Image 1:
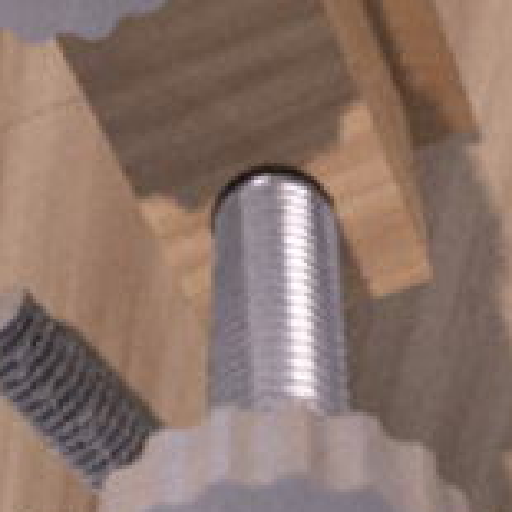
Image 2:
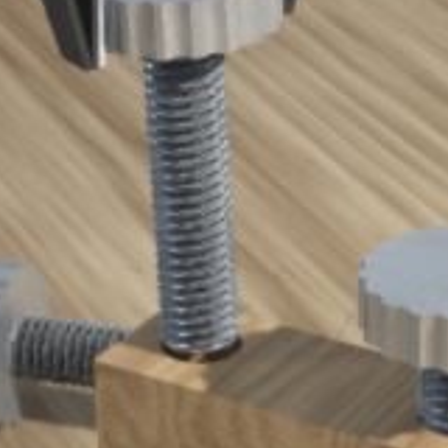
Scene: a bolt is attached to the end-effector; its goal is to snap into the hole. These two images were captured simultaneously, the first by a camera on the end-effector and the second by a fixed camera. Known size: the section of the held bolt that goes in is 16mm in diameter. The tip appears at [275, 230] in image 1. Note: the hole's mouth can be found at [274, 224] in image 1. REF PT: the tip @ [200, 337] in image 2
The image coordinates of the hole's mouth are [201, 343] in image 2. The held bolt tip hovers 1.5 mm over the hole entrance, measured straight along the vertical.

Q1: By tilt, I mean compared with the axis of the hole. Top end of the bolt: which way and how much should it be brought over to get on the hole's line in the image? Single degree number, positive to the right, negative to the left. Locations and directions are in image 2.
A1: 1.6°

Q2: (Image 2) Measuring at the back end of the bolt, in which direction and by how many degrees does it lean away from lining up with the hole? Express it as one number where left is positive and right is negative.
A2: +1.6°
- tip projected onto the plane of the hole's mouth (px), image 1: [275, 224]
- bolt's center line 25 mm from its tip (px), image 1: [276, 337]
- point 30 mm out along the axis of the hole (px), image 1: [275, 343]
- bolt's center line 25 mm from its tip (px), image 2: [193, 222]

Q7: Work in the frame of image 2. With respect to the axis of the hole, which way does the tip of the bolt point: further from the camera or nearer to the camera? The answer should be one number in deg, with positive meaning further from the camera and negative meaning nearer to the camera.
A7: -2.3
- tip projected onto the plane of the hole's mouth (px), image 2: [200, 344]
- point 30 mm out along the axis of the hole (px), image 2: [196, 207]

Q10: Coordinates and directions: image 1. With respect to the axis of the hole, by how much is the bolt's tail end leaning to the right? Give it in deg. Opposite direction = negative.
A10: 0.1
